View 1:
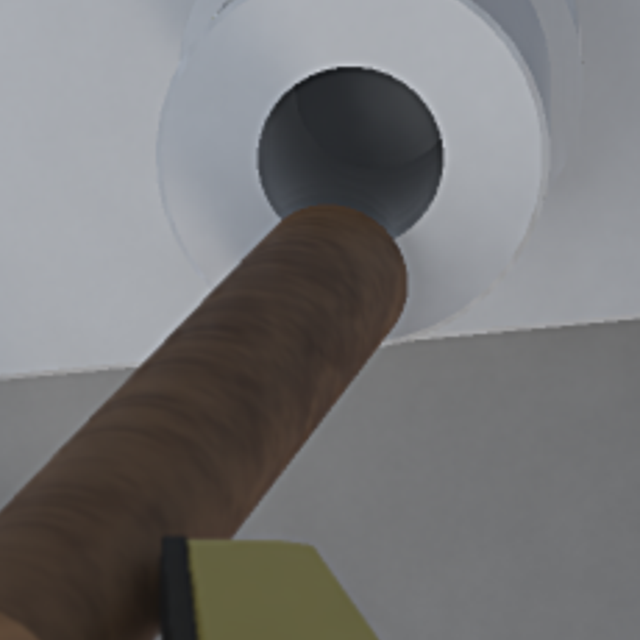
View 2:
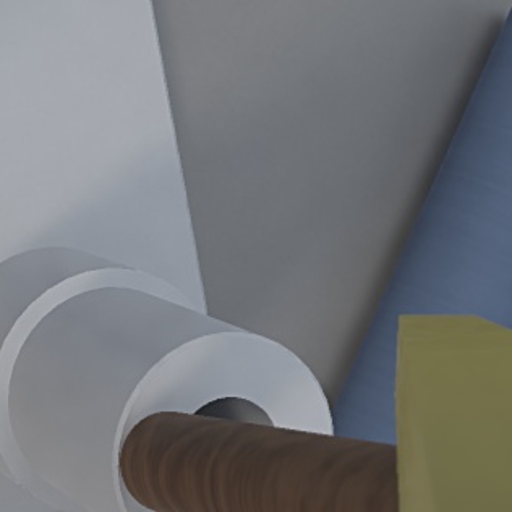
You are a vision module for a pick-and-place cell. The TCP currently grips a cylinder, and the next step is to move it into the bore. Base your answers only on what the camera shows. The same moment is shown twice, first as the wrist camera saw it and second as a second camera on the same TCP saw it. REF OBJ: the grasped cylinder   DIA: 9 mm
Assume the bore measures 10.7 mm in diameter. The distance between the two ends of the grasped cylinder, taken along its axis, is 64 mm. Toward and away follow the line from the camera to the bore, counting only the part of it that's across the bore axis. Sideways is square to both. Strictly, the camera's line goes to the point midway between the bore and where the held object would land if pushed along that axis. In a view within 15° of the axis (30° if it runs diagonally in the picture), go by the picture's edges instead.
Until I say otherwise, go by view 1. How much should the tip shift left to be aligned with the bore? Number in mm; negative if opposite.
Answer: -0.7
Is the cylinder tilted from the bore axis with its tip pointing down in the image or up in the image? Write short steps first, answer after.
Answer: Tip at (331, 280)
50 mm back along its center line: (69, 584)
If it were straight, that would be at (254, 504)
The difference has a component of 95.4 px down in the image
At about 21.78 px/mm, that's 95.4 / 21.78 = 4.4 mm
Its tail end leans asin(4.4 / 50) = 5° that way, so its tip points up in the image
Final answer: Up
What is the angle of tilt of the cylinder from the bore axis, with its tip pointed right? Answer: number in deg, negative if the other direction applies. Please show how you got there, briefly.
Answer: Tip at (331, 280)
50 mm back along its center line: (69, 584)
If it were straight, that would be at (254, 504)
The difference has a component of 186.4 px left
At about 22.58 px/mm, that's 186.4 / 22.58 = 8.3 mm
Its tail end leans asin(8.3 / 50) = 10° that way, so its tip points right
Final answer: 10
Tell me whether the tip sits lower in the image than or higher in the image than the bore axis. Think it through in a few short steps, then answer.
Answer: Tip at (331, 280), bore at (350, 158)
Gap along the axis ≈ 1.9 mm
Pushed straight in, it lands at (333, 273)
Its miss has a component of 115.3 px down in the image
Scale that way ≈ 17.0 px/mm
Offset = 115.3 / 17.0 = 6.8 mm
Final answer: Lower
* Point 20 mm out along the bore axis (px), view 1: (326, 220)
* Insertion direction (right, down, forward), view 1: [0.18, -0.25, 0.95]
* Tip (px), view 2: (168, 461)
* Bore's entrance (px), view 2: (227, 454)
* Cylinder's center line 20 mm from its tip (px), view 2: (242, 479)
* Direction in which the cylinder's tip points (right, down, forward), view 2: [-0.27, 0.13, 0.95]
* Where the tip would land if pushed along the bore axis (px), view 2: (159, 456)
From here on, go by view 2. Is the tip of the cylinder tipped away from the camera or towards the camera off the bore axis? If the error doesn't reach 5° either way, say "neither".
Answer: Away
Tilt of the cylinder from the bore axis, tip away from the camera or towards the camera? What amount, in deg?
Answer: 9° away
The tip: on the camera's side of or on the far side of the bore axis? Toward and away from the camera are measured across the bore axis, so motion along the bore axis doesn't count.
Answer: Camera's side
